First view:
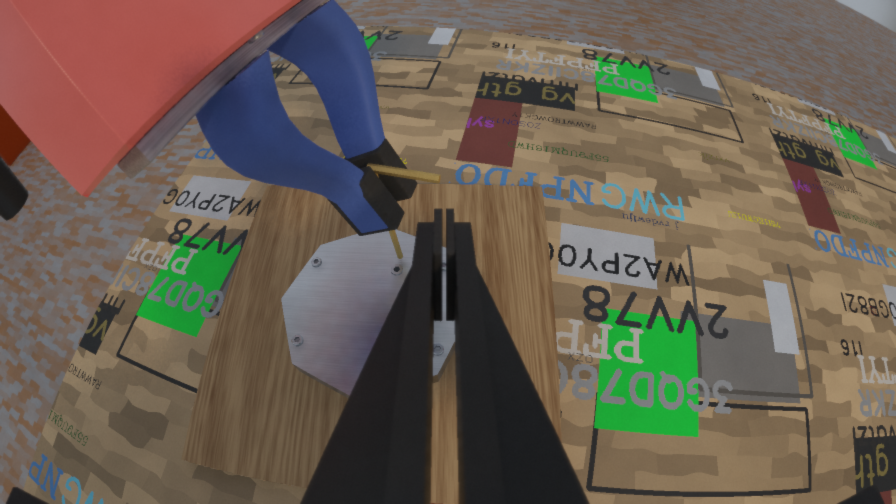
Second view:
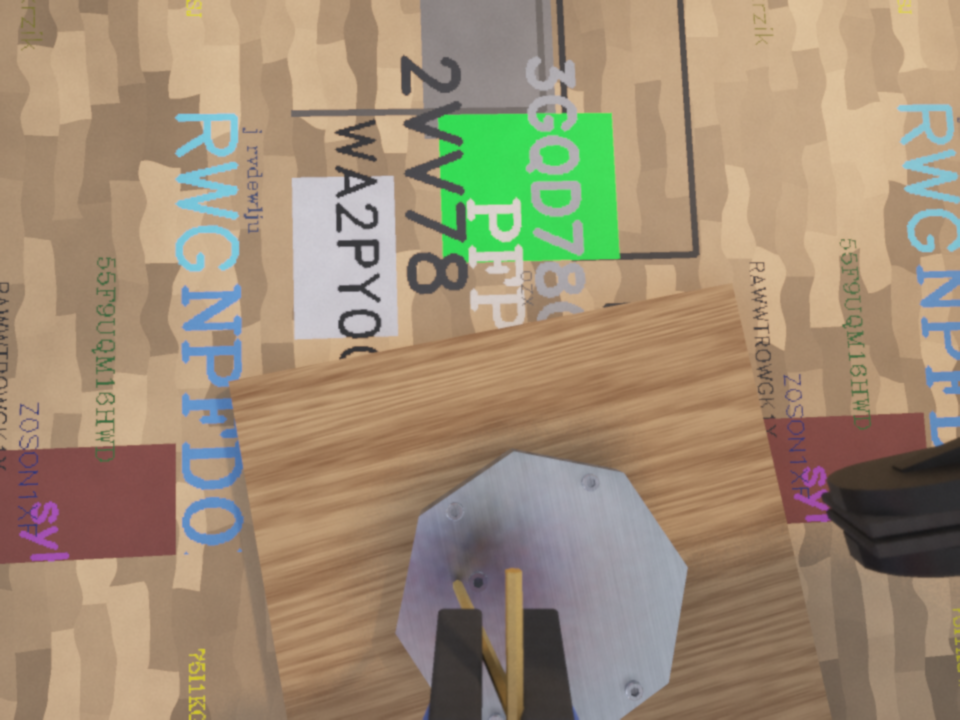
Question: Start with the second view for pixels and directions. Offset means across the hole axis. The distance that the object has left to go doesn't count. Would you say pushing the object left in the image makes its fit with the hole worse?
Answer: Yes
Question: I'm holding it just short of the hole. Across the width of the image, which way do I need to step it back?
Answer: To the right.
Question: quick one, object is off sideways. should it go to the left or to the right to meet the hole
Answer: to the right
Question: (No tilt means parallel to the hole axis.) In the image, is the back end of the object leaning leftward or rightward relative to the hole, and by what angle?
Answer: Rightward, 9°
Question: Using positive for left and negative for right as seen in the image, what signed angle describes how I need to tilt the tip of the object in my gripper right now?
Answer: -9°
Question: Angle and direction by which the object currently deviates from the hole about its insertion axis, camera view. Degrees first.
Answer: 11° clockwise
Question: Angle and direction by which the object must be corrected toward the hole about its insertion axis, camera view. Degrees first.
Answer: 11° counterclockwise
